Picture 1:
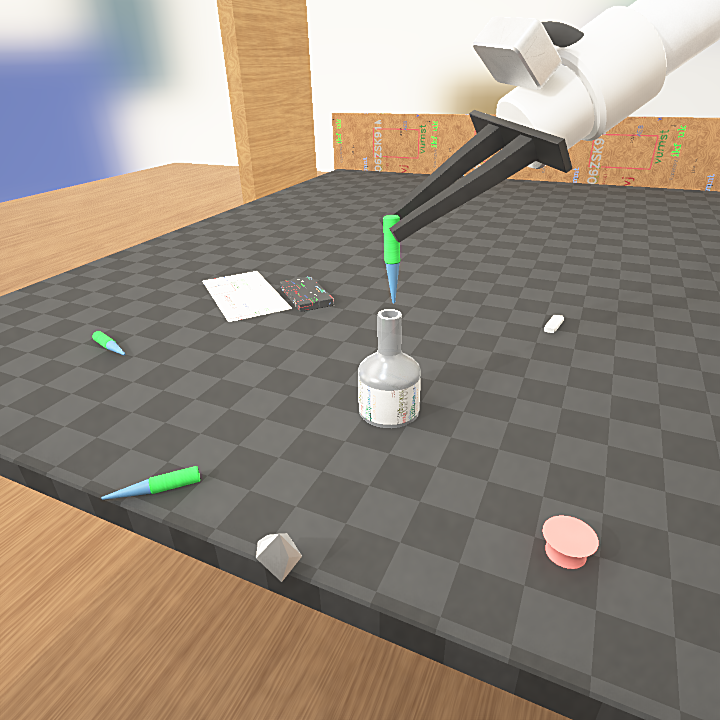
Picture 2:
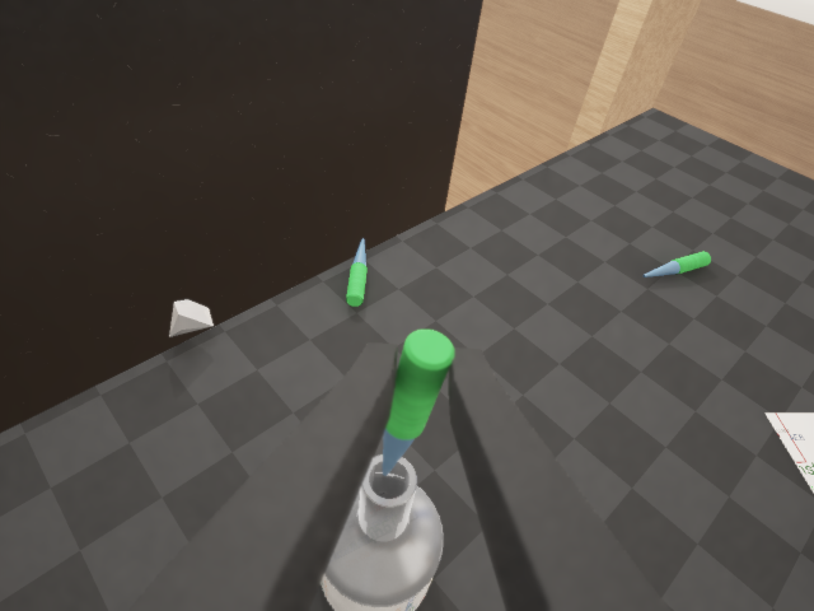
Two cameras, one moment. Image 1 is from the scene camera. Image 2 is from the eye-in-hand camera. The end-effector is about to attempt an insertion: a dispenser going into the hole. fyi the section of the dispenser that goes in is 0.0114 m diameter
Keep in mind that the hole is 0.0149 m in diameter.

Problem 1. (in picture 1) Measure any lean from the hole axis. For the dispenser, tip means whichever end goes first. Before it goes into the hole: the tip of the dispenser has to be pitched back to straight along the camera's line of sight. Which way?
Away from the lens
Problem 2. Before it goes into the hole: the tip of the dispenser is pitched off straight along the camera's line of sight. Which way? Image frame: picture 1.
Toward the lens
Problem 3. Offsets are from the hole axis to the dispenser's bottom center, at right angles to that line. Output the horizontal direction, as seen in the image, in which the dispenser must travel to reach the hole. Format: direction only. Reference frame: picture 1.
left
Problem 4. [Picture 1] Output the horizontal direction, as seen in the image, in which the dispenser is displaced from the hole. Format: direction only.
right
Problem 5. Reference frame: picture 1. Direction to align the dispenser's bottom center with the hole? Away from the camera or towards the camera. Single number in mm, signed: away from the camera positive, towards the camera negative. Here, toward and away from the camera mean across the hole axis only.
0.7
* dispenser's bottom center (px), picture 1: (393, 302)
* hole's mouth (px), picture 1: (389, 314)
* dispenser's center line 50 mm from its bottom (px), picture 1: (392, 242)
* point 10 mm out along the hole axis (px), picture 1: (389, 303)
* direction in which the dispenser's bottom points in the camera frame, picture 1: [0.06, 0.90, 0.42]
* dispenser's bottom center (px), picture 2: (385, 472)
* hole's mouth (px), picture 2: (389, 478)
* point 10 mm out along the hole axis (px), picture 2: (391, 466)
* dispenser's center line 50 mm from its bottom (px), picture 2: (413, 393)
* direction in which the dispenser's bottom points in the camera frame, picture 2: [-0.18, 0.66, 0.73]
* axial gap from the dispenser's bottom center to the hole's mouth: 10.7 mm
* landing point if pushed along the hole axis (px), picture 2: (383, 485)
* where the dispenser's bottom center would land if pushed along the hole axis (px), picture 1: (393, 314)
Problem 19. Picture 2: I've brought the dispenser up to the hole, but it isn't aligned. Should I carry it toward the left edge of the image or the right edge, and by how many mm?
The right edge, 1.7 mm
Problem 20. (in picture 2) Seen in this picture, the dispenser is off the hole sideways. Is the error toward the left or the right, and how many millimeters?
Toward the left, 1.7 mm
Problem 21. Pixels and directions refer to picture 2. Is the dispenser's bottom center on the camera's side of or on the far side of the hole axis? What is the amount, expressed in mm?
camera's side, 2.9 mm
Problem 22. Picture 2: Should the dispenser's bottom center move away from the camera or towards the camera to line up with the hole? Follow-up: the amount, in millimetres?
away, 2.9 mm
